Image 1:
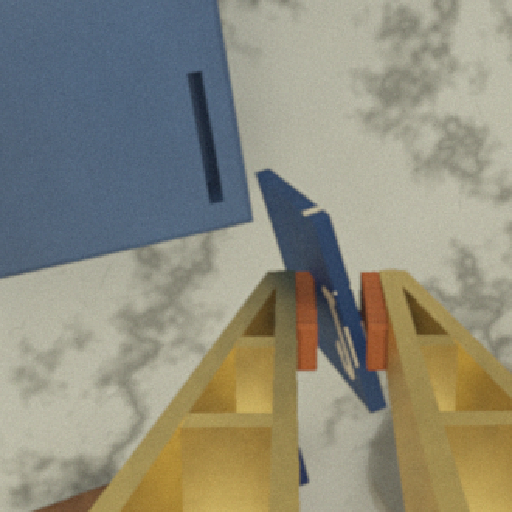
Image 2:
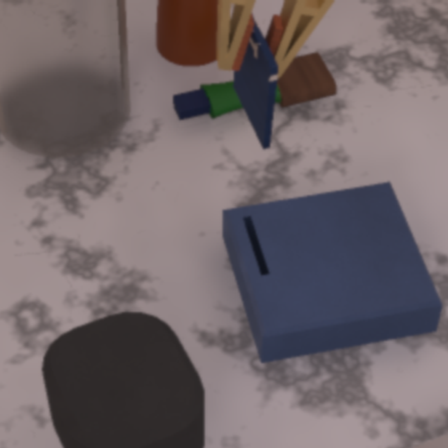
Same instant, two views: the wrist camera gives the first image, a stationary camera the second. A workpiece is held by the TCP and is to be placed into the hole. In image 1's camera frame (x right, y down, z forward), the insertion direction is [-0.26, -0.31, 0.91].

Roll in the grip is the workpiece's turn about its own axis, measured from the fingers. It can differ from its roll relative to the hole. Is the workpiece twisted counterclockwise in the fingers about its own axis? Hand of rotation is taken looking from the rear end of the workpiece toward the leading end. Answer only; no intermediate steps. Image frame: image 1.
yes
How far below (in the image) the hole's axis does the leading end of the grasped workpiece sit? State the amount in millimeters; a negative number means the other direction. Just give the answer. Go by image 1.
+3.5
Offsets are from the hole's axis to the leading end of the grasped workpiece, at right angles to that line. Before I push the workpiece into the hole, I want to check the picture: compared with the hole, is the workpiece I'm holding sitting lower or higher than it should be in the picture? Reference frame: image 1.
lower
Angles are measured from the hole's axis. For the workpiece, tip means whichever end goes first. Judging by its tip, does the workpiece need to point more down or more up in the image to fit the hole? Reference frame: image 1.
up
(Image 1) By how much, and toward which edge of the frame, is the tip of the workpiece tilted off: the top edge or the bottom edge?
6.5° toward the bottom edge
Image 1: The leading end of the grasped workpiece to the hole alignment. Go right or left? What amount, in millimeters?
left, 2.2 mm
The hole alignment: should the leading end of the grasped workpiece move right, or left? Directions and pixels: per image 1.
left
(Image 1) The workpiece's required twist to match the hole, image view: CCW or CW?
CW
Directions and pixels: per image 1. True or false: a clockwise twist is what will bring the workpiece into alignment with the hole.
True
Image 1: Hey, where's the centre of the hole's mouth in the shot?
(205, 138)
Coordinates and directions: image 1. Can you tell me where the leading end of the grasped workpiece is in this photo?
(286, 250)
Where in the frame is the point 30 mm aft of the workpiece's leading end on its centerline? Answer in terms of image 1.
(346, 312)
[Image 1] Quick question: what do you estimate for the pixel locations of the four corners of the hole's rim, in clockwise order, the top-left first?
(186, 73), (201, 70), (224, 201), (210, 204)
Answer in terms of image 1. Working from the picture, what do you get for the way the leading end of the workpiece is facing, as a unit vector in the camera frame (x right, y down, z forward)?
[-0.24, -0.20, 0.95]
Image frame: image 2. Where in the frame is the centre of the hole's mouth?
(255, 245)
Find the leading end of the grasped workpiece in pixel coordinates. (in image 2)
(251, 117)
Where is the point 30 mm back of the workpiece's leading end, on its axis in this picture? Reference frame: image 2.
(257, 38)
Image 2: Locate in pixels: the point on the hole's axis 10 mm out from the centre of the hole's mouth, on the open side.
(256, 223)
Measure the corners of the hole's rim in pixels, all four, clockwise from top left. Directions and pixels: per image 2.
(242, 217), (250, 215), (269, 274), (261, 275)
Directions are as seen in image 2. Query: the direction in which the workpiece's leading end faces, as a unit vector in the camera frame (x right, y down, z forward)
[0.00, 0.48, 0.88]
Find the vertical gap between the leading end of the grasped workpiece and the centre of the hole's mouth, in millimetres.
49.5 mm
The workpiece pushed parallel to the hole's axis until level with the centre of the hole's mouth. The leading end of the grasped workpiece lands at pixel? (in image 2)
(247, 237)
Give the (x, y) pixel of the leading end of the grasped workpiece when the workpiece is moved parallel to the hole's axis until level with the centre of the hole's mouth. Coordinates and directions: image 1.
(218, 157)
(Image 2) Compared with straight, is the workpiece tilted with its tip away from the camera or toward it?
It's tilted with its tip away from the camera.
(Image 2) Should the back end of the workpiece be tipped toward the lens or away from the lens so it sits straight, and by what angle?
Away from the lens, 6.3°
